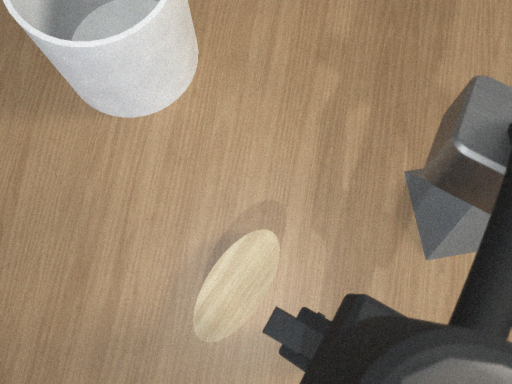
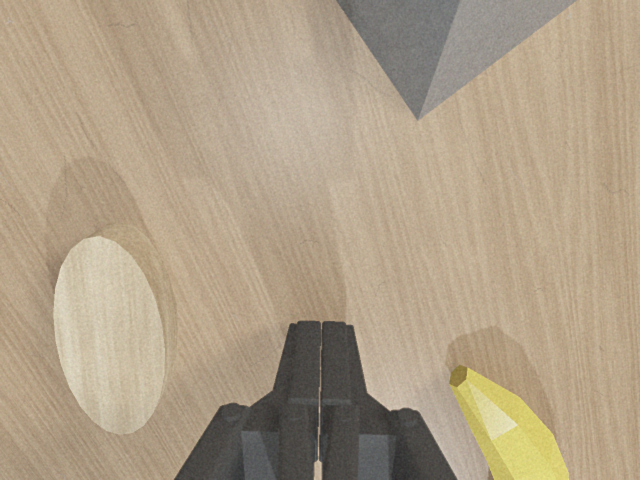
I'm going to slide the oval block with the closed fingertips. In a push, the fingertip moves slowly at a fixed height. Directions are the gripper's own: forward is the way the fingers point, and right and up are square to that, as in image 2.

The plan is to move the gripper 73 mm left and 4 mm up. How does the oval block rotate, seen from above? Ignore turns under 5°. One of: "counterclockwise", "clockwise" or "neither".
neither
